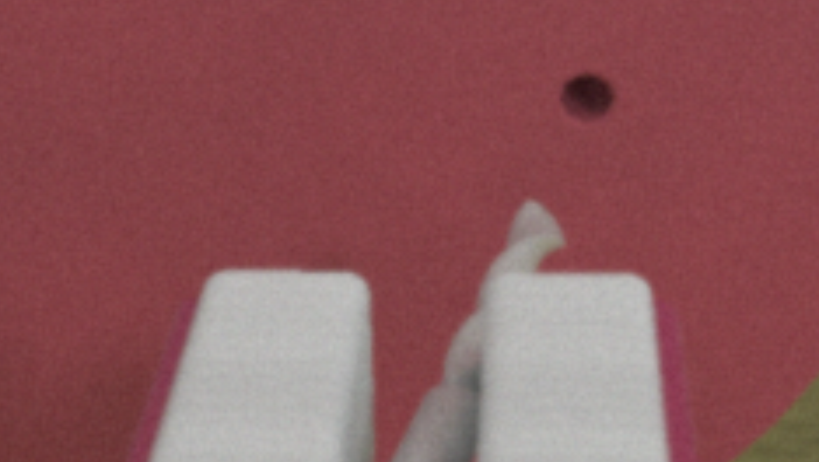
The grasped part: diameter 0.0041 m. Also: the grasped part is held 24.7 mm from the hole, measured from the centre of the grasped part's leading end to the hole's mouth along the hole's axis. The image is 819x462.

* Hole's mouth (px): (586, 100)
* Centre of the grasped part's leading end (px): (542, 223)
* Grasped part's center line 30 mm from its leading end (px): (455, 411)
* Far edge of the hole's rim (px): (587, 124)
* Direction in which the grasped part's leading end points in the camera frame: [0.18, -0.32, 0.93]
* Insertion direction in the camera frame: [0.01, -0.42, 0.91]
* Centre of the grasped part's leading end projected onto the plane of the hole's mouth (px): (542, 87)
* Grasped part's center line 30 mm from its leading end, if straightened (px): (543, 460)
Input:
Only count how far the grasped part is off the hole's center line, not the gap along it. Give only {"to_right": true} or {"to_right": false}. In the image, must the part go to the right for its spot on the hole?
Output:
{"to_right": true}
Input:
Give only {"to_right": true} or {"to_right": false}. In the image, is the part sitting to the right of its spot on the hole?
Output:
{"to_right": false}
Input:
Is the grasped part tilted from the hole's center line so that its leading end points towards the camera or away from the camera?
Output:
Away
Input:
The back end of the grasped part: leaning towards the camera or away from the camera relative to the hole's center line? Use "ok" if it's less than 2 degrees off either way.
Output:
Towards
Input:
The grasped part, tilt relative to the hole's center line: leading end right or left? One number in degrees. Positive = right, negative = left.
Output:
+9.8
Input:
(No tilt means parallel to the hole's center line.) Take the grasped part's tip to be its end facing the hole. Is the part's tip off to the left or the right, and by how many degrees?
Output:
The right, 9.8°
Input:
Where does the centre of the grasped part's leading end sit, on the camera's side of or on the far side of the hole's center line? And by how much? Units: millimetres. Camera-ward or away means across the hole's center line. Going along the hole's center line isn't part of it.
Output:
Camera's side, 1 mm
